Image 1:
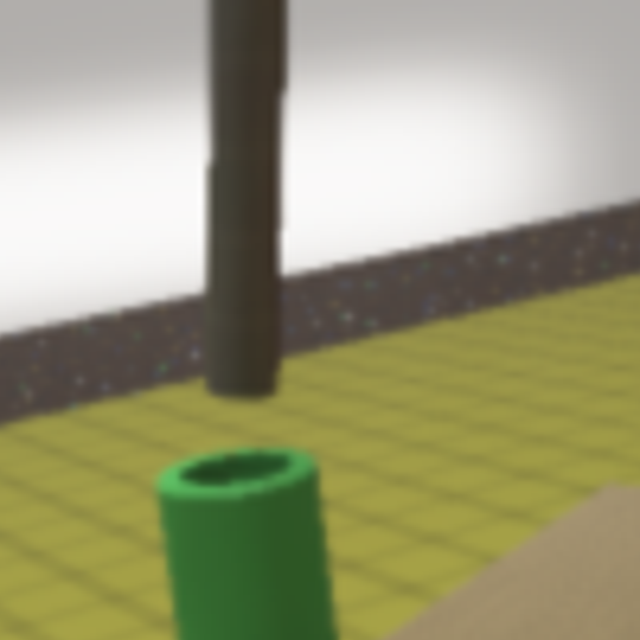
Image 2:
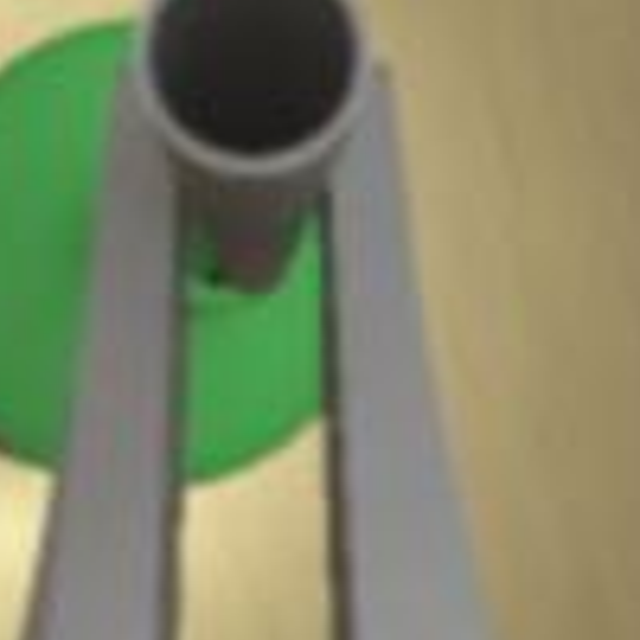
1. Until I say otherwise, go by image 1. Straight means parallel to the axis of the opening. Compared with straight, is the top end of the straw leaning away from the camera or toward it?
Toward
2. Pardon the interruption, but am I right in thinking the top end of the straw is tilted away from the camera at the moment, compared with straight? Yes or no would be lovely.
No
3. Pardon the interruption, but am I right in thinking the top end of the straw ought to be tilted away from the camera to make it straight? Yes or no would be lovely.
Yes
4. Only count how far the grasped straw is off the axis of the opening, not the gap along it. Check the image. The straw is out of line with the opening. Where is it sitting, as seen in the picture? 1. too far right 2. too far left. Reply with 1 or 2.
1
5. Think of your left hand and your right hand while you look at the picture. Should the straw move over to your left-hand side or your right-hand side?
It should move over to the left-hand side.
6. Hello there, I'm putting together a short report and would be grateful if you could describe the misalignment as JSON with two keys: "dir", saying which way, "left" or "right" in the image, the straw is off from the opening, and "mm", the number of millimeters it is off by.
{"dir": "right", "mm": 2}
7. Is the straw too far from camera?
Yes
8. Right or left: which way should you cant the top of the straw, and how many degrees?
Left, 7.4 degrees
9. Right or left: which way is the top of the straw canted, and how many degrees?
Right, 7.4 degrees
